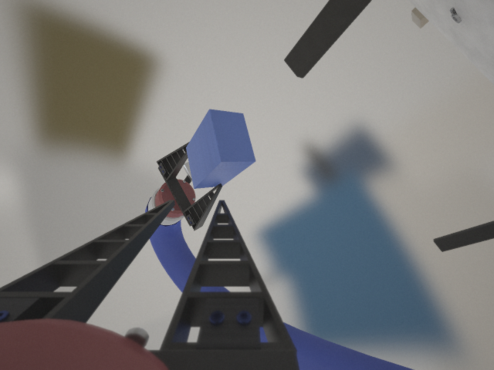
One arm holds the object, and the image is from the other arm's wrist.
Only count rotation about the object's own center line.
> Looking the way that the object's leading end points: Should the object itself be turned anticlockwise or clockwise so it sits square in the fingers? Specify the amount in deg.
Clockwise, 19 degrees
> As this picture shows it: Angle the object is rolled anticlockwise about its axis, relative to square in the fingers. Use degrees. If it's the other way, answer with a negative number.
-19
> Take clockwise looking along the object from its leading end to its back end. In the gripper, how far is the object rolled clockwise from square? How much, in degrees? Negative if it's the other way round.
19
